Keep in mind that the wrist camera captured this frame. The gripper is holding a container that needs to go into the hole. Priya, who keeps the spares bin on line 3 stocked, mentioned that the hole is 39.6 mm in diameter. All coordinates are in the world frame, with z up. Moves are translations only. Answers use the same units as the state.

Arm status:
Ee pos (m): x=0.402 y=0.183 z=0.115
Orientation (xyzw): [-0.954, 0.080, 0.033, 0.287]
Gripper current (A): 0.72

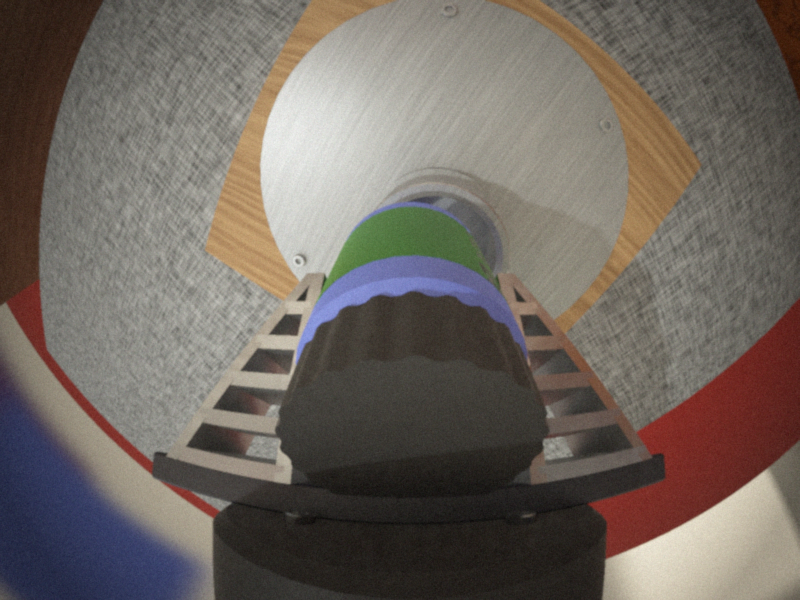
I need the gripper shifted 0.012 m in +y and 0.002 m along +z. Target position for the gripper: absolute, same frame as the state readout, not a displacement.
x=0.402 y=0.195 z=0.117
